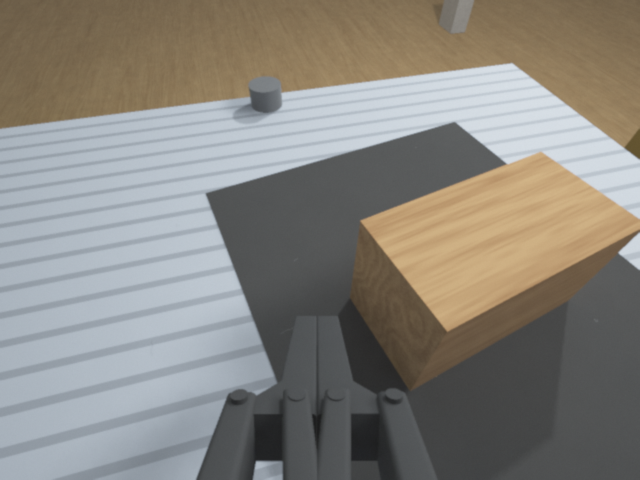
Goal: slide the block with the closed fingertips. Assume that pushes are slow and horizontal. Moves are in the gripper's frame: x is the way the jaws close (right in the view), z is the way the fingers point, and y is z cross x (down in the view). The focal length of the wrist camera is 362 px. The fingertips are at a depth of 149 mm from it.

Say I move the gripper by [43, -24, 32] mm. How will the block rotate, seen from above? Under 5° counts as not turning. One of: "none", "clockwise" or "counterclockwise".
clockwise
